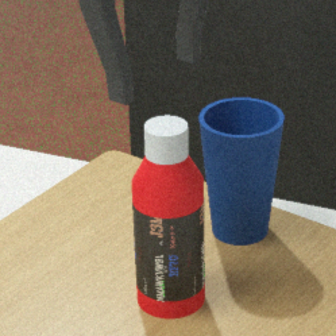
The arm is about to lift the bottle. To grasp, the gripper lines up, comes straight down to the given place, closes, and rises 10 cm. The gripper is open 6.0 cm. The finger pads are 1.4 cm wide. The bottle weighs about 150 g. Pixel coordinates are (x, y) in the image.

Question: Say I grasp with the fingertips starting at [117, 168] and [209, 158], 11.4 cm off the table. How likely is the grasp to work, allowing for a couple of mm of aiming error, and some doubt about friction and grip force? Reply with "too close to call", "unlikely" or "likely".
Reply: likely
